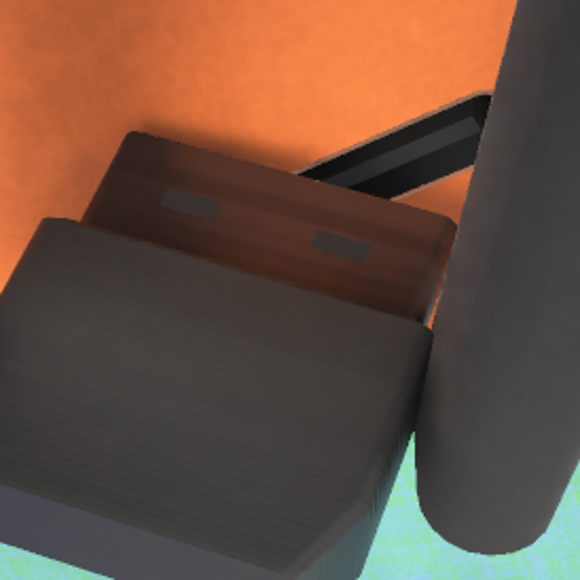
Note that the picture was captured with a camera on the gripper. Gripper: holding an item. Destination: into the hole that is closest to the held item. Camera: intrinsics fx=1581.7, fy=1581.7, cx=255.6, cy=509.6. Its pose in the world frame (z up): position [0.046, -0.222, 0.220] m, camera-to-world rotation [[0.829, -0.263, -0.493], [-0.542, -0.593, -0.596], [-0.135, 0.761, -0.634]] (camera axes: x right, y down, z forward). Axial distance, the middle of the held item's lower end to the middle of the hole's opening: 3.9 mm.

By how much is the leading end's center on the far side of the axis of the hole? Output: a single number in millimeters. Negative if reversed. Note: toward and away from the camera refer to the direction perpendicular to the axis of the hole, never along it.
-1.1
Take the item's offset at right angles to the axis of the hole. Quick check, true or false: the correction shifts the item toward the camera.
False
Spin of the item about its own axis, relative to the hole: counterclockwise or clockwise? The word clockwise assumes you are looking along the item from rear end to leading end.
Clockwise
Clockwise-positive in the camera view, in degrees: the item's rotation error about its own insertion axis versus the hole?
36°
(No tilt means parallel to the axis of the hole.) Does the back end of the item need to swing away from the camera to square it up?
No
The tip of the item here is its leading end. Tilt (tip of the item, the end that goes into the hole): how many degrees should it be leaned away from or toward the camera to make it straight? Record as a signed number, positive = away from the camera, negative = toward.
11°
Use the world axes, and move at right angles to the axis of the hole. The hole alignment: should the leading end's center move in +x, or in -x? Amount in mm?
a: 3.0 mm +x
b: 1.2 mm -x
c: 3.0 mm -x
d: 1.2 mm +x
a
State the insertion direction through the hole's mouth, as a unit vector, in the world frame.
[0.00, 0.00, -1.00]
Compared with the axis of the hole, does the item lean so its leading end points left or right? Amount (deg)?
Right, 11 degrees
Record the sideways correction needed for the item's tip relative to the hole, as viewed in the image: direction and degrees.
Left, 11°
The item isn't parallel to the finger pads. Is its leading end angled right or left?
Right
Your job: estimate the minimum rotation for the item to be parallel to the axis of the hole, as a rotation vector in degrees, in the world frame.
[-1, 15, 0]
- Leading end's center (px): (289, 193)
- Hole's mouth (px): (354, 182)
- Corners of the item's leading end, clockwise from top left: (124, 125), (461, 217), (454, 261), (129, 170)
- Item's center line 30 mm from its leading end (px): (141, 519)
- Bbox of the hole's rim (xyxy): [203, 94, 517, 259]
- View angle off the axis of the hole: 39 degrees
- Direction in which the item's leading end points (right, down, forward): [0.34, -0.82, 0.47]
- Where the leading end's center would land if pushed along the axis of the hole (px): (295, 160)
